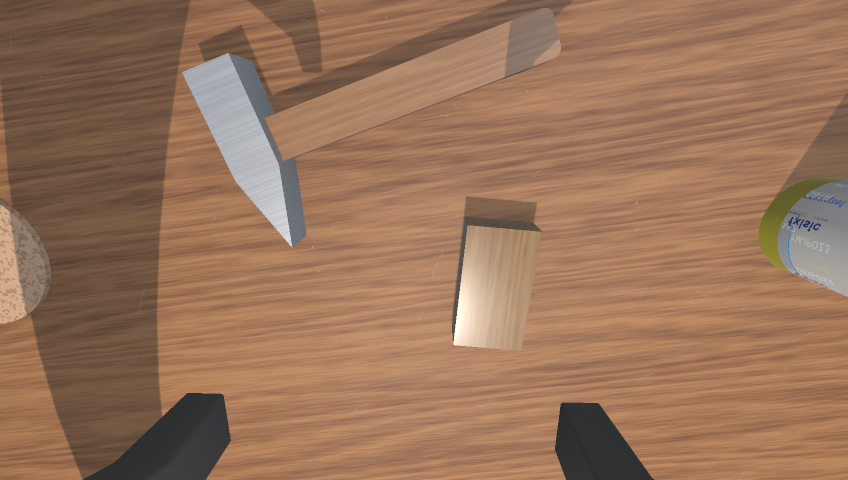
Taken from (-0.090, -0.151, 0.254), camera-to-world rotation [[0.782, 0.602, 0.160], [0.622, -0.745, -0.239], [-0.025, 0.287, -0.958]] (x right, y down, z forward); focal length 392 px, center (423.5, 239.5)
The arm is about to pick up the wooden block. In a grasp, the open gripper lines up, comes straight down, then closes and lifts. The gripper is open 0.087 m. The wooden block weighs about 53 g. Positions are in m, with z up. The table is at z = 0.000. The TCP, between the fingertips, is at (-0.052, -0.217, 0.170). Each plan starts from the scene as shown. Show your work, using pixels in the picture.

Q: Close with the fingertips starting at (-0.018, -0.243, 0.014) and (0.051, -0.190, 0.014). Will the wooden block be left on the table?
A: Open fingertips: (431, 304) and (561, 306)
Their height above the table: 0.014 m
Way in: clear.
The fingers overlap it by 0.010 m from their tips.
Width at the pads: 0.045 m
Once gripped, the pads press on it head-on.
Weight: about 53 g
Center of mass: (493, 283), 0.015 m horizontally from the middle of where it's gripped
The pads can hold that.
Answer: No

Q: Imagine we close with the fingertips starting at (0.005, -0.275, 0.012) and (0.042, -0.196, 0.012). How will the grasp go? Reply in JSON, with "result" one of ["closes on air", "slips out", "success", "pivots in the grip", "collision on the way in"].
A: Open fingertips: (428, 354) and (543, 305)
Their height above the table: 0.012 m
Way in: clear.
The fingers overlap it by 0.011 m from their tips.
They meet a corner or a slope.
That's too steep for friction to hold.
Answer: {"result": "slips out"}

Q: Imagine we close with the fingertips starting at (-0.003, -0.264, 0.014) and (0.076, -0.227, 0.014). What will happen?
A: Open fingertips: (429, 338) and (549, 365)
Their height above the table: 0.014 m
Way in: clear.
The fingers overlap it by 0.010 m from their tips.
They only catch its edge, so the first finger pushes it aside.
Answer: A finger catches its edge, and pushes it aside.

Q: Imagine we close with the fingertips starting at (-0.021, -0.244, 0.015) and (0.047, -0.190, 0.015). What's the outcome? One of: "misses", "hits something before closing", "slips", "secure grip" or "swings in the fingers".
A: Open fingertips: (426, 303) and (557, 306)
Their height above the table: 0.015 m
Way in: clear.
The fingers overlap it by 0.008 m from their tips.
Width at the pads: 0.046 m
Once gripped, the pads press on it head-on.
Weight: about 53 g
Center of mass: (493, 283), 0.013 m horizontally from the middle of where it's gripped
The pads can hold that.
Answer: secure grip

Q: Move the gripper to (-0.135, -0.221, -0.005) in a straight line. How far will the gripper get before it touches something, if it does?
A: Path of the gripper's tip: (391, 422) to (314, 166)
Height above the table: 0.170 m to -0.005 m
After 0.157 m, a finger hits the hammer at (247, 195).
Answer: About 0.157 m

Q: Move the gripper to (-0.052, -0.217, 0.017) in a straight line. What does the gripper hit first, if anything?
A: Path of the gripper's tip: (391, 422) to (416, 246)
Height above the table: 0.170 m to 0.017 m
After 0.147 m, a finger hits the wooden block at (487, 238).
Answer: The wooden block
